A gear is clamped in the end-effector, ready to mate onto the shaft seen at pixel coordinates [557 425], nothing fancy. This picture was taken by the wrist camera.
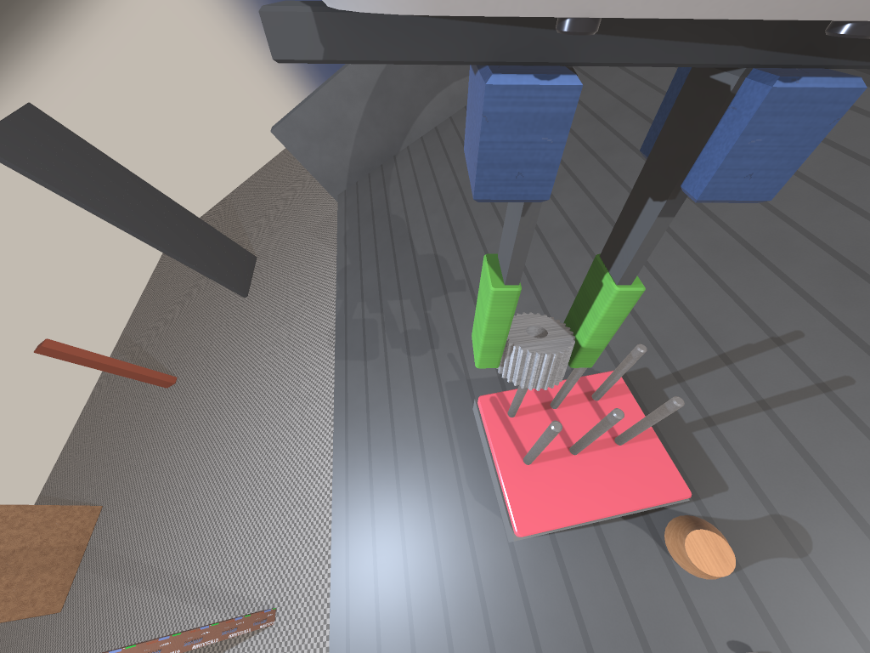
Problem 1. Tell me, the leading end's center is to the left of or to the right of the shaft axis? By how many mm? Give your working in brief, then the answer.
Leading end at (528,366), shaft at (557,425)
Gap along the axis ≈ 45.2 mm
Pushed straight on, it lands at (508,413)
Its miss has a component of 46.2 px left
Scale that way ≈ 2.17 px/mm
Offset = 46.2 / 2.17 = 21.3 mm
=> 21.3 mm left
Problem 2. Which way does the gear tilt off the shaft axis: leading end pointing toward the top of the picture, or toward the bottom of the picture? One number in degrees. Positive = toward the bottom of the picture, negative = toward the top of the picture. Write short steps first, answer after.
Leading end at (528,366)
10 mm back along its center line: (533,343)
If it were straight, that would be at (535,351)
The difference has a component of 8.6 px toward the top of the picture
At about 2.61 px/mm, that's 8.6 / 2.61 = 3.3 mm
Its rear end leans asin(3.3 / 10) = 19° that way, so its leading end points toward the bottom of the picture
=> 19
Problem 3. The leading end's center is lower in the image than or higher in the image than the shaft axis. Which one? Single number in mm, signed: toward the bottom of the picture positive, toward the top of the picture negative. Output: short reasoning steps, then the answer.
Leading end at (528,366), shaft at (557,425)
Gap along the axis ≈ 45.2 mm
Pushed straight on, it lands at (508,413)
Its miss has a component of 12.8 px toward the top of the picture
Scale that way ≈ 2.15 px/mm
Offset = 12.8 / 2.15 = 6.0 mm
=> -6.0
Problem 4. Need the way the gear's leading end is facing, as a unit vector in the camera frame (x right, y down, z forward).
[0.00, 0.82, 0.57]
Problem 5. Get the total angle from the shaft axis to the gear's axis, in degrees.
19
